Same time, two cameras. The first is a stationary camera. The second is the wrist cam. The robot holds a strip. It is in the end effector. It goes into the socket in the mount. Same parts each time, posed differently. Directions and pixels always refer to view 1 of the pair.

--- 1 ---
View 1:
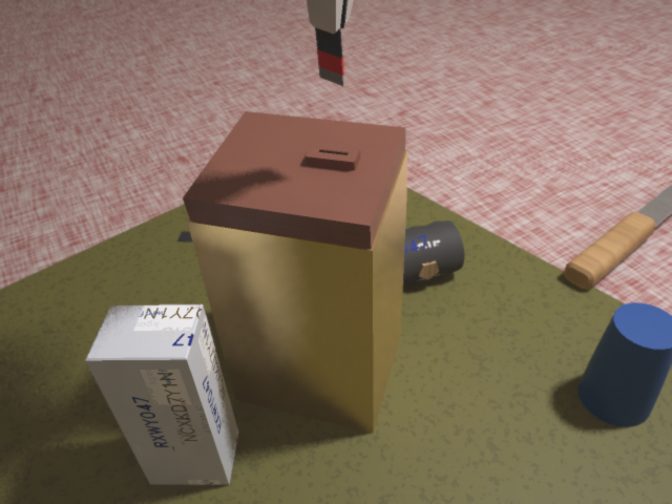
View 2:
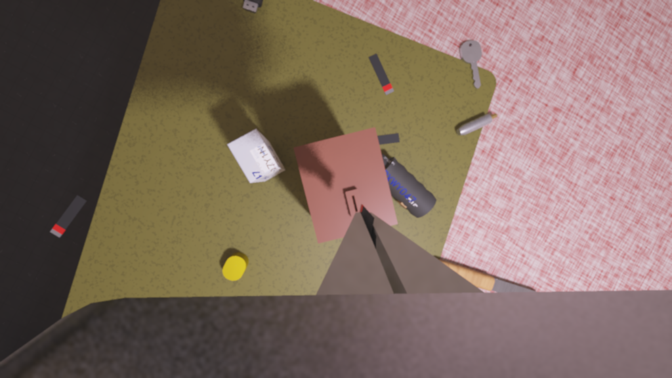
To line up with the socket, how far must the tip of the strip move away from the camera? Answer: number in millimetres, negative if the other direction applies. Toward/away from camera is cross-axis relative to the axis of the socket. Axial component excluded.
1
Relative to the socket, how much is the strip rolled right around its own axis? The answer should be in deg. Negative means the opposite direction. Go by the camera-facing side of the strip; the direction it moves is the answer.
-25
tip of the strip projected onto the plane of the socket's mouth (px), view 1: (338, 152)
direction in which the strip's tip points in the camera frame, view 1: [0.07, 0.69, 0.72]
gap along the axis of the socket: 29 mm

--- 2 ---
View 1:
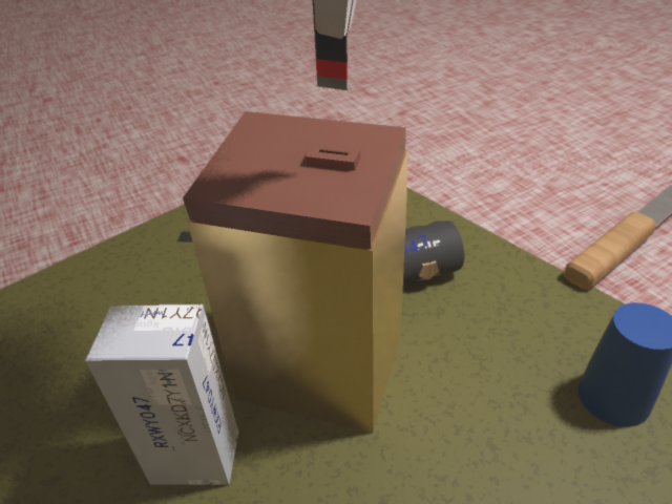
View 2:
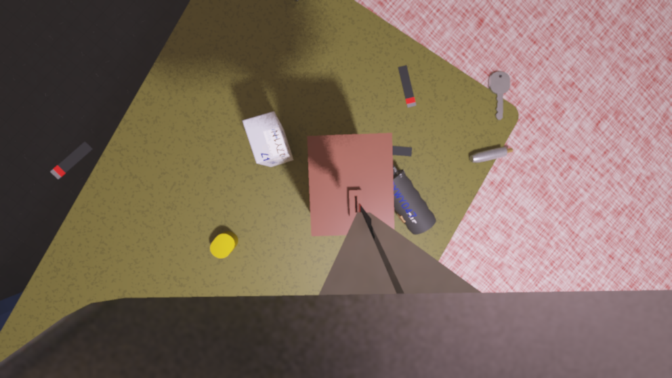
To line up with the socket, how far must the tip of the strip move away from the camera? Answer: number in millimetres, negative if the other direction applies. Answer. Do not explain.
1
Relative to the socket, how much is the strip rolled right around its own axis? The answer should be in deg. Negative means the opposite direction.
-2
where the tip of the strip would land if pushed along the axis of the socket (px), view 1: (338, 152)
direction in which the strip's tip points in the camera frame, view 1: [0.03, 0.70, 0.71]
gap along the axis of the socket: 27 mm
